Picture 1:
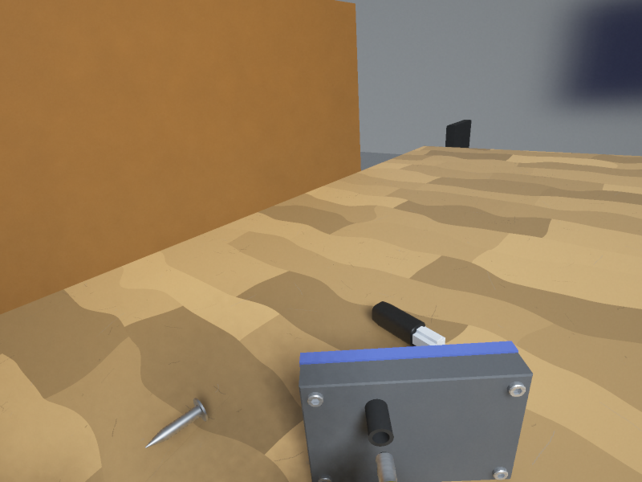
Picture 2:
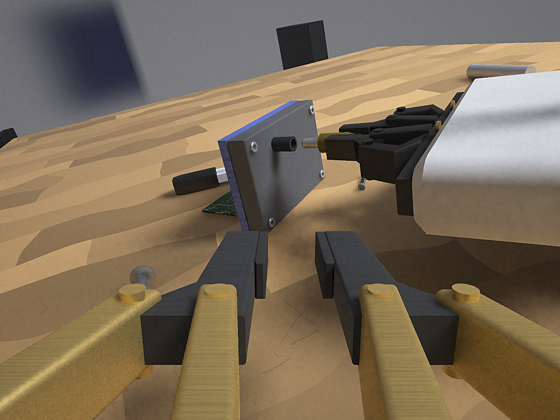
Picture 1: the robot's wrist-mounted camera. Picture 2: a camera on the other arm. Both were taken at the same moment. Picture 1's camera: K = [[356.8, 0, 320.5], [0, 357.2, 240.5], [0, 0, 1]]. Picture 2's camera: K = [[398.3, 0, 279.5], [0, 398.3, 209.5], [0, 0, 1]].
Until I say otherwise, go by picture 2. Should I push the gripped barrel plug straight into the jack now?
Yes. It's lined up and straight, so slide it straight in.
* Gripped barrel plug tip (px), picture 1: (383, 455)
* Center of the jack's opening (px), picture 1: (381, 437)
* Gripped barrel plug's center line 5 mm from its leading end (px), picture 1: (386, 471)
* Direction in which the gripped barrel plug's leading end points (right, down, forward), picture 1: [0.01, -0.41, 0.91]
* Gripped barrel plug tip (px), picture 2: (303, 143)
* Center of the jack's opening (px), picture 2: (293, 143)
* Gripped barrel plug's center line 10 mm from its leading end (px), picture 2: (320, 143)
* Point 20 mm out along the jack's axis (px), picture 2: (326, 143)
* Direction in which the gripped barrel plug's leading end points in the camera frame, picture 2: [-0.85, -0.06, 0.52]
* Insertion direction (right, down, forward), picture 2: [-0.85, -0.06, 0.52]
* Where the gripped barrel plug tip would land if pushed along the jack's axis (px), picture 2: (293, 143)
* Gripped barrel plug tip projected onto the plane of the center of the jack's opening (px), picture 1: (380, 437)
